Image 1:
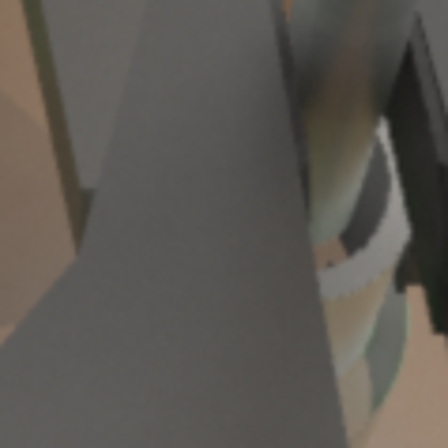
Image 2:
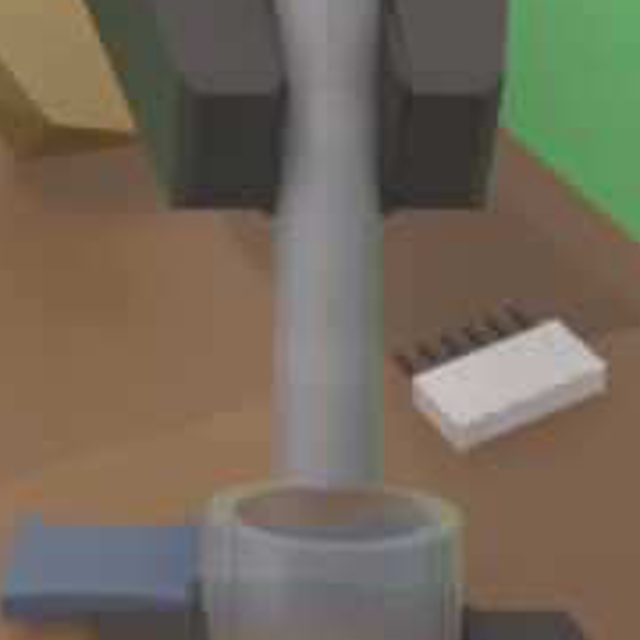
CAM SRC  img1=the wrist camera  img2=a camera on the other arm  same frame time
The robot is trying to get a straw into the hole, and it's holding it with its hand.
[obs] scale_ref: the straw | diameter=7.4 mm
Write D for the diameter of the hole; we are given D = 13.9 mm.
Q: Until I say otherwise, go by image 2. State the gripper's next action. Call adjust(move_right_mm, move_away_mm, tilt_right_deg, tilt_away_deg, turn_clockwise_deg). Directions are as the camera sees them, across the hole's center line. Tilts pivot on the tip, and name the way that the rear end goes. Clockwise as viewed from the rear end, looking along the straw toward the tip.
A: adjust(0.4, -1.9, 0, 0, 0)
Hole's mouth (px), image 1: (298, 173)
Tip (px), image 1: (304, 192)
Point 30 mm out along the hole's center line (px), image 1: (333, 31)
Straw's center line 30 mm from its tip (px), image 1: (341, 50)
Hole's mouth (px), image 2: (332, 512)
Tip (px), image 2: (326, 475)
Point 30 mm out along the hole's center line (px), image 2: (333, 88)
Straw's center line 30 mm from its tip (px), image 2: (327, 56)
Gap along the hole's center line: 2 mm
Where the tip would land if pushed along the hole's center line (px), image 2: (326, 504)
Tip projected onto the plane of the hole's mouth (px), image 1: (302, 200)
